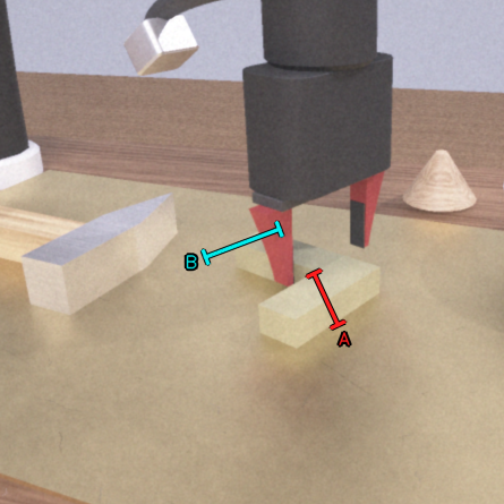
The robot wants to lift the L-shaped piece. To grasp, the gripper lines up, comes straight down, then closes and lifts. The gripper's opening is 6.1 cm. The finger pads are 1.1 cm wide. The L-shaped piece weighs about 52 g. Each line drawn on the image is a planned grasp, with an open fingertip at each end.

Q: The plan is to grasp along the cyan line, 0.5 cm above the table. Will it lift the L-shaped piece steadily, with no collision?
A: No
